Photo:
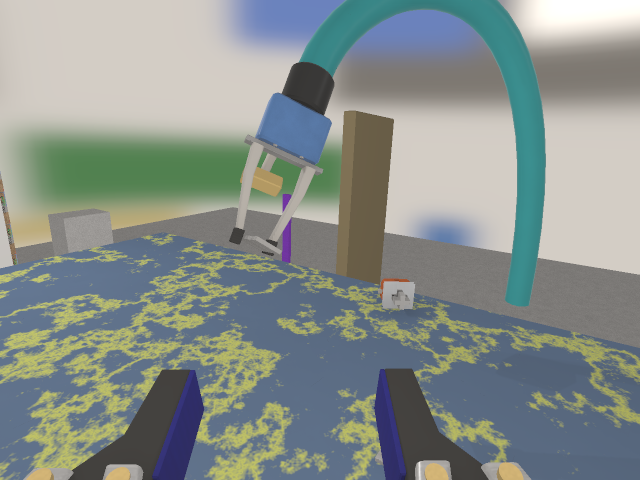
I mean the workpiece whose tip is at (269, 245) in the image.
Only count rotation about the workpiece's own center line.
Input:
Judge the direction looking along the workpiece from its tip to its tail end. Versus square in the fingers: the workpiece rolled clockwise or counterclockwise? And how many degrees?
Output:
Clockwise, 11°
